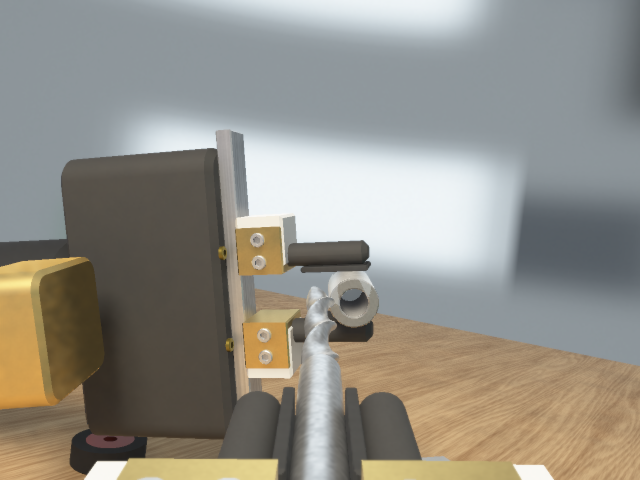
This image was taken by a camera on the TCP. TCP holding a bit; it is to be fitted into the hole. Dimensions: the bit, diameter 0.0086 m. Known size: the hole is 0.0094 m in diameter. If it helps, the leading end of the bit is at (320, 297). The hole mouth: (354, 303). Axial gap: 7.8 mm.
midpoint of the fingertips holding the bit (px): (319, 417)
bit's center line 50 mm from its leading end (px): (320, 359)
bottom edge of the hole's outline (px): (354, 317)
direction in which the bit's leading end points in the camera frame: [0.01, -0.18, 0.98]
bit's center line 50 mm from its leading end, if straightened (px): (320, 343)
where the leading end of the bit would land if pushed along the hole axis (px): (320, 292)
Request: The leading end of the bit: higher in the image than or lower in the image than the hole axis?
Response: higher
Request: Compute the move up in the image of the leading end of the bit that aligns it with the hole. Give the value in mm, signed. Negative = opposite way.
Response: -4
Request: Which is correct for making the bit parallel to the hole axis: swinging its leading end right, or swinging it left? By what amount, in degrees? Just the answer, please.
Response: 0°
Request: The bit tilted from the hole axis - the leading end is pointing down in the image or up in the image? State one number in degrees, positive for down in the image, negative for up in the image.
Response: -4
